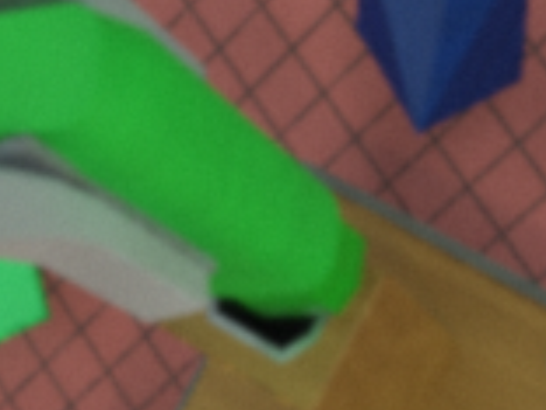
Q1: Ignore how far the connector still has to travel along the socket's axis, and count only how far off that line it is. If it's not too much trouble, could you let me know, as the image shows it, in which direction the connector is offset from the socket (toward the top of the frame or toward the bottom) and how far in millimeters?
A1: Toward the top of the frame, 1 mm
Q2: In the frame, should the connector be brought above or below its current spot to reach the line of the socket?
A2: Below
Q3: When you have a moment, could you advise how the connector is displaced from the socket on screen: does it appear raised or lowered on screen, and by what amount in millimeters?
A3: Raised, 1 mm
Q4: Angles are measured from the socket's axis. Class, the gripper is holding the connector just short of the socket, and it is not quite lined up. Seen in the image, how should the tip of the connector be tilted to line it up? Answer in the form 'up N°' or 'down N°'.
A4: up 3°
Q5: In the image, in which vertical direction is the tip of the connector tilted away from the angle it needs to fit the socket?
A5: Down
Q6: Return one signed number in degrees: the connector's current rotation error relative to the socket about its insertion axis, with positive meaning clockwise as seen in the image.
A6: -24
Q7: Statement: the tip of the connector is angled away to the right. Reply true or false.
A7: true
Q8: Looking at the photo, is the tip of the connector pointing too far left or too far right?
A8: It's pointing too far right.
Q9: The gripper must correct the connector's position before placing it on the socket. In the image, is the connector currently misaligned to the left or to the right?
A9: To the right
